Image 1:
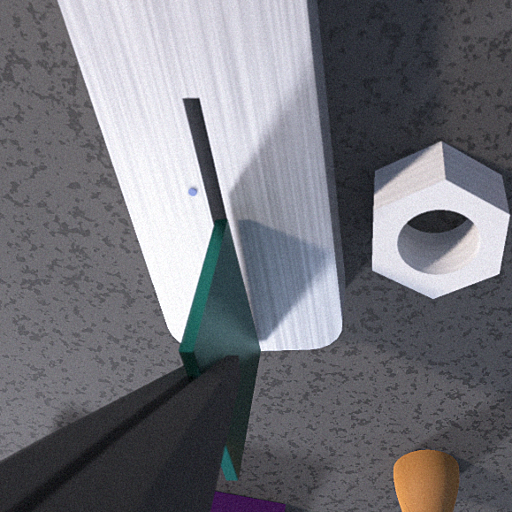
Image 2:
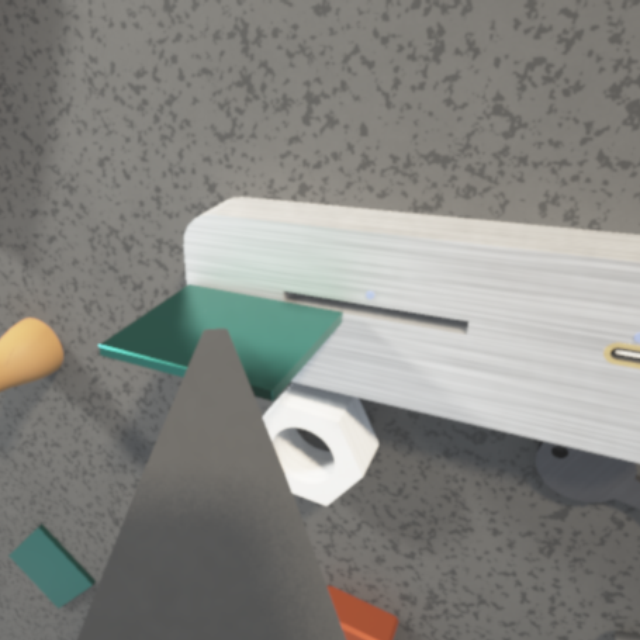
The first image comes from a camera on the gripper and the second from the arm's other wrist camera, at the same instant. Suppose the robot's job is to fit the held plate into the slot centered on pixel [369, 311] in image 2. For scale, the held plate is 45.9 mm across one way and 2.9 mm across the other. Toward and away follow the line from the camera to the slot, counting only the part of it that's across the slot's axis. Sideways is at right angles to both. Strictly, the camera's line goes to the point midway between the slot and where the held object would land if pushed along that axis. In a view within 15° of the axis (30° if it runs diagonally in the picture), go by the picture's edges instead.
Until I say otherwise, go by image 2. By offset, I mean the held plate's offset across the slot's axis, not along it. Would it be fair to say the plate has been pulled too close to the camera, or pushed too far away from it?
pushed
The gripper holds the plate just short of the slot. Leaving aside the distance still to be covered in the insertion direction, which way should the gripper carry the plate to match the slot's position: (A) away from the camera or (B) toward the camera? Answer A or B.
B
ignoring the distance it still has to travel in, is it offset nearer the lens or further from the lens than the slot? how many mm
further from the lens, 18.3 mm
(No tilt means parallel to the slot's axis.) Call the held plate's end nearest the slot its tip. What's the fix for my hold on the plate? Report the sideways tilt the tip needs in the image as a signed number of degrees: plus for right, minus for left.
-2°
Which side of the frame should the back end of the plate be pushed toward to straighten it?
Right
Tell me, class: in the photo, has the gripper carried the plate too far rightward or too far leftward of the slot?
It has carried it too far leftward.
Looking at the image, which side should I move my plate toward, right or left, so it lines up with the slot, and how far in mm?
Right, 22.2 mm
